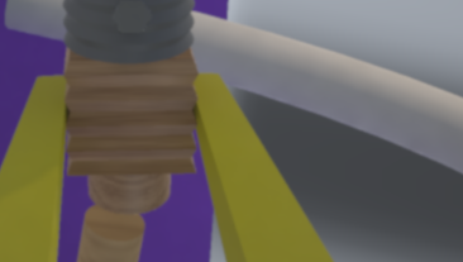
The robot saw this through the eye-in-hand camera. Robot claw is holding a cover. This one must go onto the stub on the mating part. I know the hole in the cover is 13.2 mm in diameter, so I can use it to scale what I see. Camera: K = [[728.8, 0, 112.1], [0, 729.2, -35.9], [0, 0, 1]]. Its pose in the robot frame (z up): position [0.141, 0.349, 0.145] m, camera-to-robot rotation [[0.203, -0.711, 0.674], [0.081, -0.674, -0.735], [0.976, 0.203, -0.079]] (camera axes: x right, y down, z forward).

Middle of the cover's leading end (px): (129, 190)
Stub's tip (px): (114, 220)
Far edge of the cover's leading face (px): (133, 168)
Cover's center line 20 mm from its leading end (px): (128, 100)
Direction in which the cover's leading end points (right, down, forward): [0.01, 0.96, 0.29]
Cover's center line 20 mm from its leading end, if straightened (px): (146, 101)
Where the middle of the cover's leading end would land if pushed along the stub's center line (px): (123, 221)
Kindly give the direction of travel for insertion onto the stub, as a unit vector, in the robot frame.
[-0.52, -0.86, 0.02]
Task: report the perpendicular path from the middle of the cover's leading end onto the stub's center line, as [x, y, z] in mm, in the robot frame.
[-0.3, 0.1, -1.7]
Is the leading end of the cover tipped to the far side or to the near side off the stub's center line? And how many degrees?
1 degree to the far side
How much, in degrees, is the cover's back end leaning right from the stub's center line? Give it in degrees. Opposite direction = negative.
-10
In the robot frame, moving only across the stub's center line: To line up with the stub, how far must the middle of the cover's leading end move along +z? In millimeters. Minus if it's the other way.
-2
